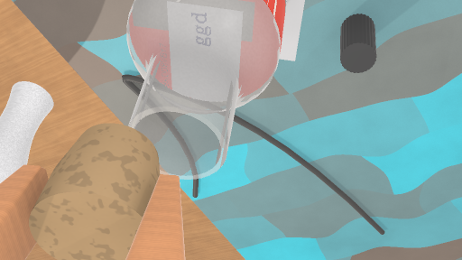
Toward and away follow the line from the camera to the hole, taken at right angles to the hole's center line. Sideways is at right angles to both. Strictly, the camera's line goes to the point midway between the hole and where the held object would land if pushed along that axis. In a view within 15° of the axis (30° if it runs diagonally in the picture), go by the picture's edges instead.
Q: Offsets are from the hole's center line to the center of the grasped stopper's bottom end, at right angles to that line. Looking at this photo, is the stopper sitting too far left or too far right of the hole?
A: It's sitting too far left.
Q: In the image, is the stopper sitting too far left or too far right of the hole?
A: Left
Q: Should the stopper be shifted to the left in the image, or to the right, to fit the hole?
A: It should be shifted to the right.
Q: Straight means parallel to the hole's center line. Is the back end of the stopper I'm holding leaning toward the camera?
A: Yes.
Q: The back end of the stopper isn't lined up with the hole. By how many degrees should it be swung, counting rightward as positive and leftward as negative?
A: -2°
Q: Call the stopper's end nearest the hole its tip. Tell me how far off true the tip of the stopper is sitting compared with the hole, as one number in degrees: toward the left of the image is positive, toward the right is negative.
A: 2°
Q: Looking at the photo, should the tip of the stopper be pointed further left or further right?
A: It should be pointed further right.
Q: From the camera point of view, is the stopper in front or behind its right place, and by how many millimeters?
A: In front, 9 mm
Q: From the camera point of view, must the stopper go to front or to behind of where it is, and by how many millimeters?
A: To behind, 9 mm
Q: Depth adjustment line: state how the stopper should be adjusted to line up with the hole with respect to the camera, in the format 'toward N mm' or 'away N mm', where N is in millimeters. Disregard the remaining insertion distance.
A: away 9 mm
